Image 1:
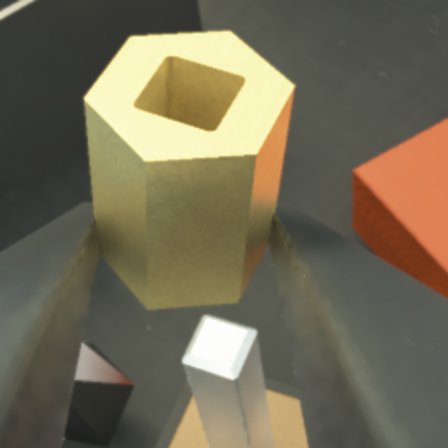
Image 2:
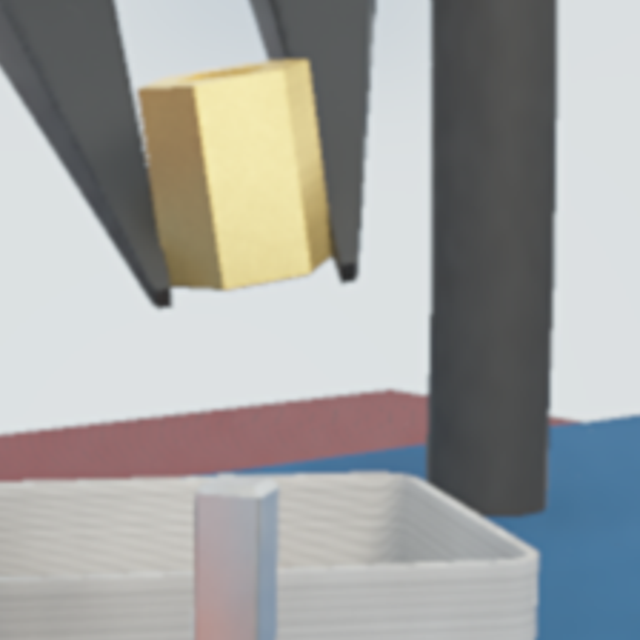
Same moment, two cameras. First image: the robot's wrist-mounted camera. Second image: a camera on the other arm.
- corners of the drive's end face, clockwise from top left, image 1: (205, 315), (250, 328), (232, 370), (186, 355)
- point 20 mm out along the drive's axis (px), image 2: (239, 334)
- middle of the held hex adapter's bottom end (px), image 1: (184, 246)
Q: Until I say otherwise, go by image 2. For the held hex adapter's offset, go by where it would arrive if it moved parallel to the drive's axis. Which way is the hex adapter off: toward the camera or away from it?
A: Away from the camera, 1.1 mm.
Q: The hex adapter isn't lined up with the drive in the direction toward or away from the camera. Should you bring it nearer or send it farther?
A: Nearer
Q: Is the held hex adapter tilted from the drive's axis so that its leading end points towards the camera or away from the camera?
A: away
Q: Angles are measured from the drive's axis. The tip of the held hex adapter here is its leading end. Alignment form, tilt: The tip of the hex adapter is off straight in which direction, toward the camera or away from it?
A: The tip is off straight by 5° away from the camera.
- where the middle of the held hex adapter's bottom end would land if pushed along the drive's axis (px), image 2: (247, 478)
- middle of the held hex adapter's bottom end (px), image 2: (250, 273)
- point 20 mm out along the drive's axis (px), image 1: (203, 273)
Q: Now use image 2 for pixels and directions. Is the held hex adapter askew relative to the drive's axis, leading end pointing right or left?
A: right
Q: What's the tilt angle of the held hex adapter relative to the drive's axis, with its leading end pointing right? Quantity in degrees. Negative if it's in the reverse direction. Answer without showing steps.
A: 9
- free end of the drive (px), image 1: (218, 342)
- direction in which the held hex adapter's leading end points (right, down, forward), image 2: [0.15, 0.95, 0.27]
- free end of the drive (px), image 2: (237, 480)
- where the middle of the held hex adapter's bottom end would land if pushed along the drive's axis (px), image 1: (209, 348)
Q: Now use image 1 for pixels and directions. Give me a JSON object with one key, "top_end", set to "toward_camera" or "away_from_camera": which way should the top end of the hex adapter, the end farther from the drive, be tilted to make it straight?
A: {"top_end": "toward_camera"}
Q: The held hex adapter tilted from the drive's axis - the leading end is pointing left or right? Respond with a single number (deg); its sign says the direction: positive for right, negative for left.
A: -10
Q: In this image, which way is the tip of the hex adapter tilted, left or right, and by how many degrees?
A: Left, 10 degrees
